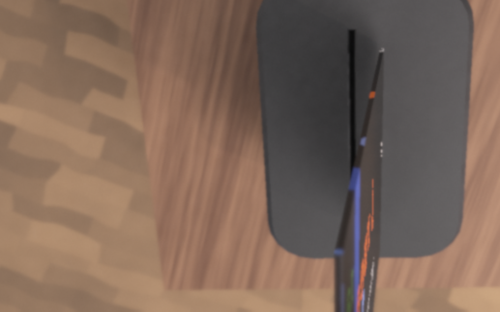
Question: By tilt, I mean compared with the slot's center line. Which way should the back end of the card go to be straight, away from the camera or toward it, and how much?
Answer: Away from the camera, 5.9 degrees.
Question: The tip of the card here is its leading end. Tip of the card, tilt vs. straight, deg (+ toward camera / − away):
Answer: -5.9°
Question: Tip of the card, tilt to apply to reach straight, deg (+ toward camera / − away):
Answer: 5.9°
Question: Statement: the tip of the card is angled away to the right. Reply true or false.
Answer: true
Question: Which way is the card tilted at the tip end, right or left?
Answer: Right
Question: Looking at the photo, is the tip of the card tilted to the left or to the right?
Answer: To the right.
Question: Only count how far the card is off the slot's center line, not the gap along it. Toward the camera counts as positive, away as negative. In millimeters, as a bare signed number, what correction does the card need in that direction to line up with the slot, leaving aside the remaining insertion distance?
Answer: 3.9
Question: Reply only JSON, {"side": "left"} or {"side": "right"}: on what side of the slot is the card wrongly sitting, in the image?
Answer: {"side": "right"}
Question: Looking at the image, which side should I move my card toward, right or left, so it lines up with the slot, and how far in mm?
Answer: Left, 6.6 mm
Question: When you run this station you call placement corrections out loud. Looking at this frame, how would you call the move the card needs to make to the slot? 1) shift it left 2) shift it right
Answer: 1
